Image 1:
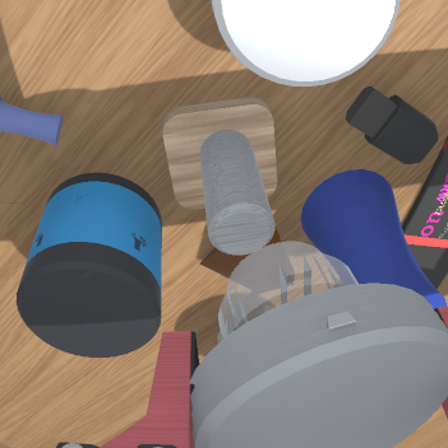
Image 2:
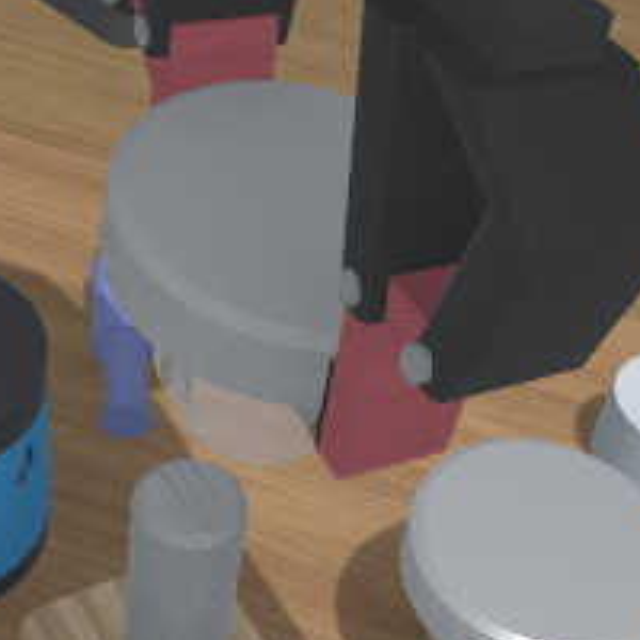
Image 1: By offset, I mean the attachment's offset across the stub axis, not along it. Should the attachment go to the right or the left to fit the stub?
It should go to the left.
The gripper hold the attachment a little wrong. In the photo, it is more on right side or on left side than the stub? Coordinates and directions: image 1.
Right side
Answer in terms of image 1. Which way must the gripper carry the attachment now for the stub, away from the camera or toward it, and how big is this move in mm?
Away from the camera, 5.4 mm.
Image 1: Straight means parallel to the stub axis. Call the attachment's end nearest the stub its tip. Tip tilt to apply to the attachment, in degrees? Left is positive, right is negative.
-5°
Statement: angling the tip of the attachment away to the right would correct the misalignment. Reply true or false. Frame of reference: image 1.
true
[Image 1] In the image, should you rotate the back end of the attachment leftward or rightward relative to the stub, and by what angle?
Leftward, 5°
